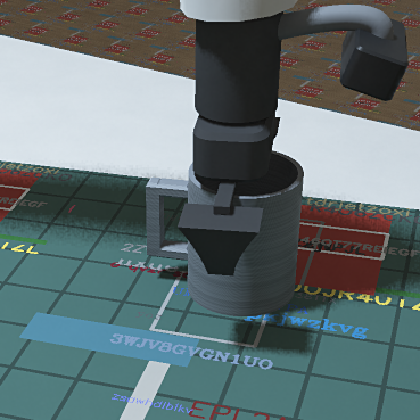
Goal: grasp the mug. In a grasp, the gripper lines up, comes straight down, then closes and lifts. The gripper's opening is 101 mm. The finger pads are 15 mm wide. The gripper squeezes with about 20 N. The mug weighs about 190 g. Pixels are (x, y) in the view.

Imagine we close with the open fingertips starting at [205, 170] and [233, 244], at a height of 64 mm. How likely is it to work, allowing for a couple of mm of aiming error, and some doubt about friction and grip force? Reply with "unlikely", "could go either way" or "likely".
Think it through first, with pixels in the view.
Way in: clear.
The fingers overlap it by 22 mm from their tips.
Width at the pads: 69 mm
Once gripped, the pads press on it about 10° from head-on.
Weight: about 190 g
Center of mass: [233, 238], 11 mm horizontally from the middle of where it's gripped
The pads can hold that.
Answer: likely
